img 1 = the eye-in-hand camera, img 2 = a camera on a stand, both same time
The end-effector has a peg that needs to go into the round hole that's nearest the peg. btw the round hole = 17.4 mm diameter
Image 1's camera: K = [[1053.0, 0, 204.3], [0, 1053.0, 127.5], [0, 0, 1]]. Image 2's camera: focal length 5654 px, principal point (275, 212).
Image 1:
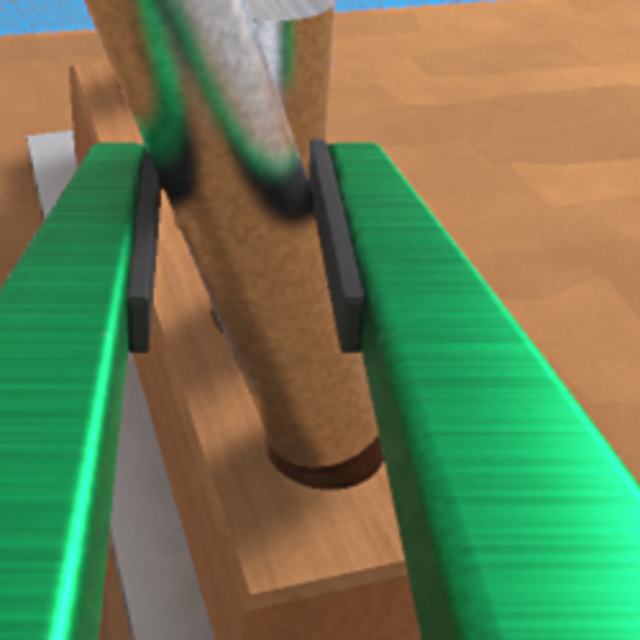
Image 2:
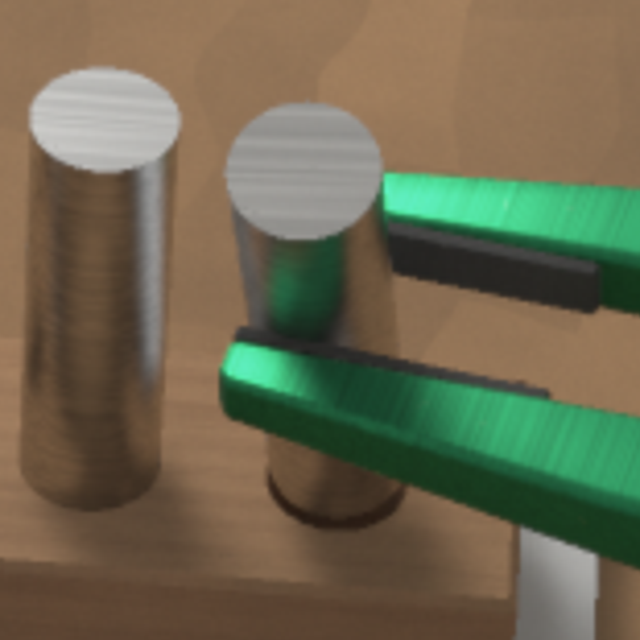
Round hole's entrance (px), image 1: (324, 442)
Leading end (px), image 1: (326, 419)
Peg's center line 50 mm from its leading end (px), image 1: (212, 121)
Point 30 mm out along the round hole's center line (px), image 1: (337, 273)
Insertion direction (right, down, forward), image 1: [0.00, 0.88, 0.48]
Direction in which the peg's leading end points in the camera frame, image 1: [0.32, 0.84, 0.44]
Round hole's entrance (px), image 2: (336, 478)
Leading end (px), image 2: (338, 453)
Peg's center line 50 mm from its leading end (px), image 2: (315, 262)
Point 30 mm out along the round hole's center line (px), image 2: (352, 304)
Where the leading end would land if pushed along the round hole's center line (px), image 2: (336, 478)
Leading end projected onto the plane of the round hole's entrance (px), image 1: (324, 442)
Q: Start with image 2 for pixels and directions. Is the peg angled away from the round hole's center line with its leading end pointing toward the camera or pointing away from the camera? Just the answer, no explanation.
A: Away
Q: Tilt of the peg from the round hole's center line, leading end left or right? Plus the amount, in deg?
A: Right, 5.2°
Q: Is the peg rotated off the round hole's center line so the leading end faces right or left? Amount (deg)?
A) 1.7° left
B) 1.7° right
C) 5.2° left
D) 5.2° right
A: D
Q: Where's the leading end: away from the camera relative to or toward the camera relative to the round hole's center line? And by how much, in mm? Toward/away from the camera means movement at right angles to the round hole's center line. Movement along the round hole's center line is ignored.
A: 0 mm
